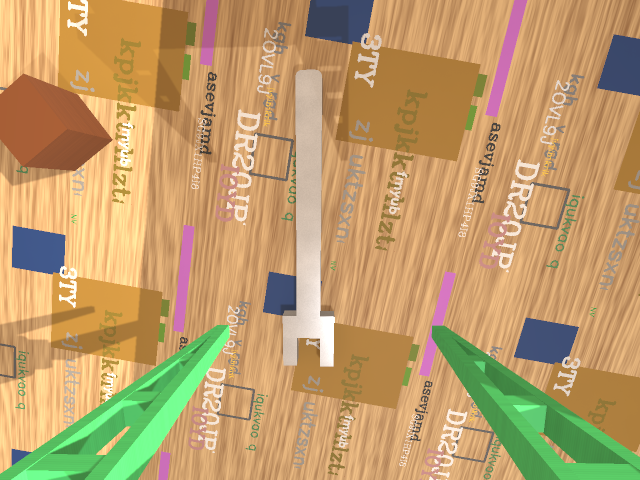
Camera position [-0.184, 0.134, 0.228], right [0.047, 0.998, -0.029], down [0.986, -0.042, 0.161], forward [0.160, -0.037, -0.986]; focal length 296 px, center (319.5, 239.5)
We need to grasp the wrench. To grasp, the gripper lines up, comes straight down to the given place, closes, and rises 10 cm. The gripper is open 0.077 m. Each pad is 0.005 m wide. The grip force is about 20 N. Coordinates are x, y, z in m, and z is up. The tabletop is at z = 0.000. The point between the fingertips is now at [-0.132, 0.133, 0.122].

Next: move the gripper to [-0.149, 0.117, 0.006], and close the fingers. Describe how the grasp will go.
It's held firmly, and lifts cleanly.

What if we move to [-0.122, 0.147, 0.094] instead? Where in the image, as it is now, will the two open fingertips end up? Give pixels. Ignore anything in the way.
[279, 322] and [442, 322]

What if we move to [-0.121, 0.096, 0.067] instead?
[200, 305] and [333, 306]

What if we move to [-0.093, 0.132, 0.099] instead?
[252, 382] and [413, 384]

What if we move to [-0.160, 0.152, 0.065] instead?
[292, 235] and [432, 234]
